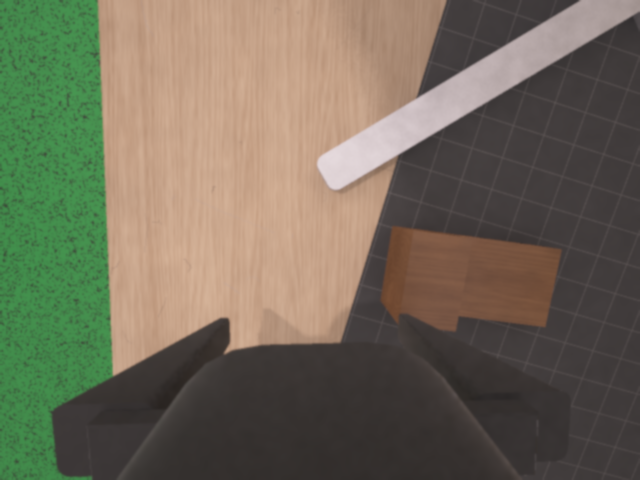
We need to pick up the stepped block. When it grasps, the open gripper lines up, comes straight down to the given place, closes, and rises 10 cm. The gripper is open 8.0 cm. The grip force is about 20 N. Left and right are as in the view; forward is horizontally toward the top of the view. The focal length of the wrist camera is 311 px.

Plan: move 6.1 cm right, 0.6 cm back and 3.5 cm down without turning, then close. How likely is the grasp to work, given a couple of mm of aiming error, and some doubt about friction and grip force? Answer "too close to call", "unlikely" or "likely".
too close to call

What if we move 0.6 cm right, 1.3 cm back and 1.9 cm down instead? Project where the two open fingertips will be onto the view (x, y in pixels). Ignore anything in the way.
(250, 340) and (398, 337)
